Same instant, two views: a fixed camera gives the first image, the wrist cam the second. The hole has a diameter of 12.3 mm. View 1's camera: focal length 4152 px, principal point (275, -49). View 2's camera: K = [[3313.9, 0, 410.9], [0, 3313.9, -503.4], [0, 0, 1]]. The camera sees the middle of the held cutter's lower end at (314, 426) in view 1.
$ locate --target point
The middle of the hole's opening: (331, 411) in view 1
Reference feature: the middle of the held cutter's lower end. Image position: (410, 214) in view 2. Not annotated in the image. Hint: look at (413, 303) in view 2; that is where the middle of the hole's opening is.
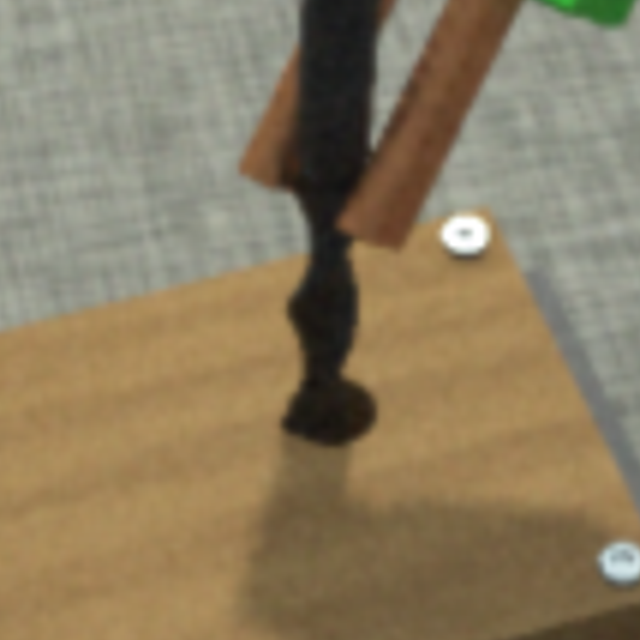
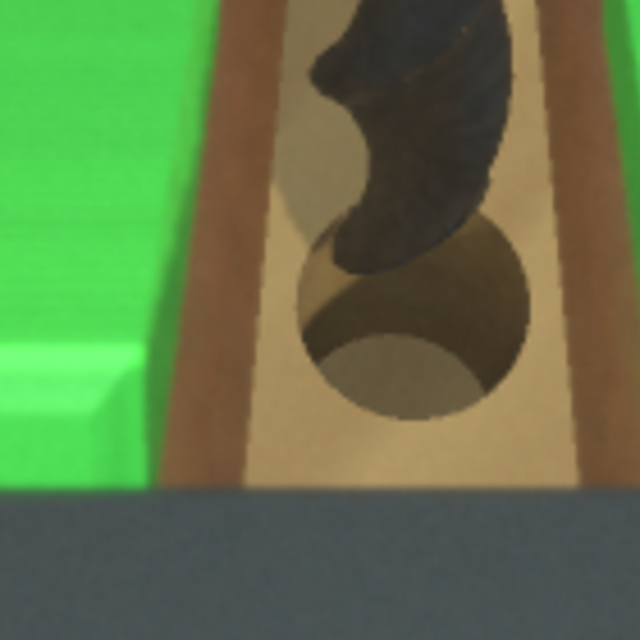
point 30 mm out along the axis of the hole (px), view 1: (331, 262)
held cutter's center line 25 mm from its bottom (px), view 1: (322, 307)
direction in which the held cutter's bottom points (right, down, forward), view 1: [-0.03, 0.70, 0.72]
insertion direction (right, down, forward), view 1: [0.01, 0.72, 0.70]
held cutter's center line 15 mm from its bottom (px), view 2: (410, 110)
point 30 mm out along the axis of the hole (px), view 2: (447, 90)
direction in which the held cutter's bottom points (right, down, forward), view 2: [0.00, 0.52, 0.85]
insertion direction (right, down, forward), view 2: [-0.05, 0.52, 0.85]
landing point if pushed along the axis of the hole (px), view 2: (409, 222)
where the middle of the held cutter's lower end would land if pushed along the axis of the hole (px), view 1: (314, 432)
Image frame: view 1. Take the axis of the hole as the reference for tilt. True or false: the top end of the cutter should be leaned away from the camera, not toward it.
True
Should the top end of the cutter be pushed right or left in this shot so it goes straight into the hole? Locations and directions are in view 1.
Left.
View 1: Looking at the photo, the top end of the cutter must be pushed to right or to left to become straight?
left
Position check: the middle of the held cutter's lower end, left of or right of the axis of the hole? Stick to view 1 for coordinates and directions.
left
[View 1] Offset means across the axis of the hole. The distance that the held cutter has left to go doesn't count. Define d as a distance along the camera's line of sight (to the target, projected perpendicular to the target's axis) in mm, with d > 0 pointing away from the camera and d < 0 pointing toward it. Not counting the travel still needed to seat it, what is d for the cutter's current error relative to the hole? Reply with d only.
-3.7
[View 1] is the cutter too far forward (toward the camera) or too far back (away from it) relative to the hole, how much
too far forward, 3.7 mm
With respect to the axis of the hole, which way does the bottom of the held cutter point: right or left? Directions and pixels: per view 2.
right
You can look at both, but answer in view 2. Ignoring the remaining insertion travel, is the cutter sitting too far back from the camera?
Yes.
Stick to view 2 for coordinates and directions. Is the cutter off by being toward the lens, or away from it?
Away from the lens, 4.3 mm.
